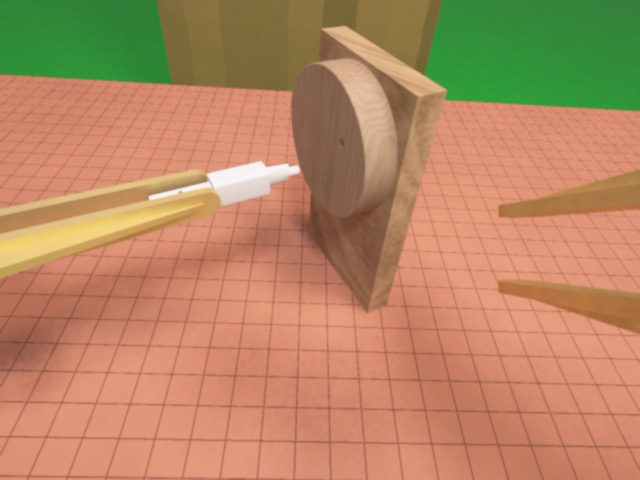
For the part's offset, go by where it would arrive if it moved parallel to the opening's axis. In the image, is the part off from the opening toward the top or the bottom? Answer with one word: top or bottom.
bottom
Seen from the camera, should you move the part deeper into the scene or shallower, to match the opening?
Shallower
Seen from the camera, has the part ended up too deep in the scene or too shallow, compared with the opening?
Too deep
